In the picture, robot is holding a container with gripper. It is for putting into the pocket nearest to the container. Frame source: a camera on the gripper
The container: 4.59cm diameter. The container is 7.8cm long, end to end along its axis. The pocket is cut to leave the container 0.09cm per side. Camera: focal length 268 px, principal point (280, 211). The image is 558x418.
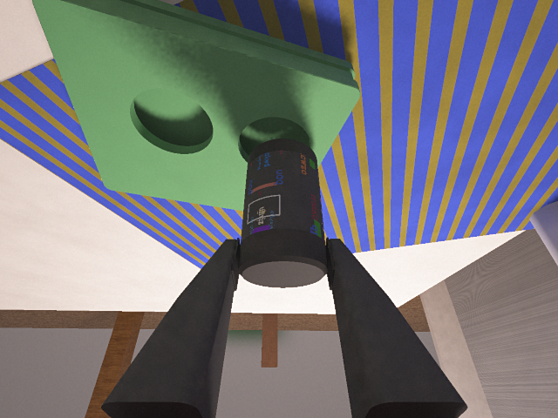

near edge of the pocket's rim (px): (273, 117)
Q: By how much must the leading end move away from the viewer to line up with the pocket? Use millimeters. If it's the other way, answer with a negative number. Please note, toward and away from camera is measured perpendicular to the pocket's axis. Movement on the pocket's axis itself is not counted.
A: -6.3
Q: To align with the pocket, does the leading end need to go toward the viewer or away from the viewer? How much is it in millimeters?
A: 6.3 mm toward
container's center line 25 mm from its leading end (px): (282, 192)
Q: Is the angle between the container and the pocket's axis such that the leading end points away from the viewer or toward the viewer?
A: toward
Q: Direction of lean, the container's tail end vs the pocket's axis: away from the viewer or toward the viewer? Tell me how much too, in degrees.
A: 2 degrees away
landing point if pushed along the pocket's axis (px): (282, 154)
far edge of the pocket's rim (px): (274, 171)
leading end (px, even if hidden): (282, 162)
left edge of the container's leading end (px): (251, 162)
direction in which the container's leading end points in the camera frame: [0.00, -0.85, 0.53]
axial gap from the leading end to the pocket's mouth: 7.4 mm
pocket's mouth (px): (274, 147)
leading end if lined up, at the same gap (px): (274, 155)
